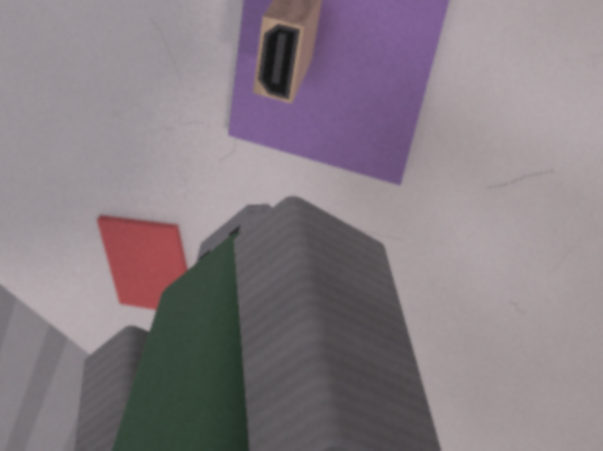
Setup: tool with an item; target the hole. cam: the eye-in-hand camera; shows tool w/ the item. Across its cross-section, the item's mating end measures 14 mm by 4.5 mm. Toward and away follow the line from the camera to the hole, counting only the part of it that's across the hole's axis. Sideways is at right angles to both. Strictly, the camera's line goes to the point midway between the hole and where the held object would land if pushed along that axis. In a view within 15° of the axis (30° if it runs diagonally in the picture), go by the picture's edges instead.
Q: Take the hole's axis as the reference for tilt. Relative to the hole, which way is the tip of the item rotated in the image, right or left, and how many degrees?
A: Left, 8 degrees

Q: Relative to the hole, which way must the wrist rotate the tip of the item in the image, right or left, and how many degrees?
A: Right, 8 degrees

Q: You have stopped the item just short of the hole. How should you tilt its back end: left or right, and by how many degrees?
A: Left, 8°

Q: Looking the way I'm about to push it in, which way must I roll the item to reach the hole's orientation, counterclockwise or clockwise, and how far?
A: Counterclockwise, 35°.

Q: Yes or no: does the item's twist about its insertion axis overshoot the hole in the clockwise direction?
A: Yes

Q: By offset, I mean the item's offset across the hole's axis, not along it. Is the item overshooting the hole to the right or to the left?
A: right

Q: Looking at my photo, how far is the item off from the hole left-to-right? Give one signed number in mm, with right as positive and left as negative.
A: +6 mm

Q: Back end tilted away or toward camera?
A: toward

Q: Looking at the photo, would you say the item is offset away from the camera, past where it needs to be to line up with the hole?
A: No

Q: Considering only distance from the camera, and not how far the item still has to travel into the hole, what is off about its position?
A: It is too close to the camera

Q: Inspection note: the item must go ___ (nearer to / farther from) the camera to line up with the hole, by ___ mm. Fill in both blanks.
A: Farther from, 2 mm
